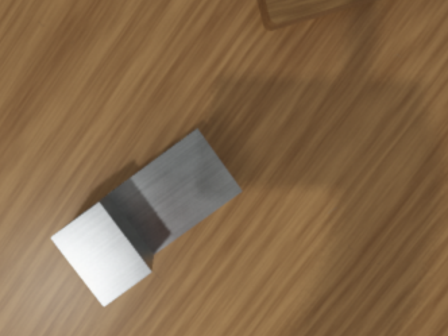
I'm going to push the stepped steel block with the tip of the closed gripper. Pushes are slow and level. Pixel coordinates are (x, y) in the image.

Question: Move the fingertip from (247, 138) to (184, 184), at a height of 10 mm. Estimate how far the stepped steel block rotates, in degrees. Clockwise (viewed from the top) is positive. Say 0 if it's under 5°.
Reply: 0
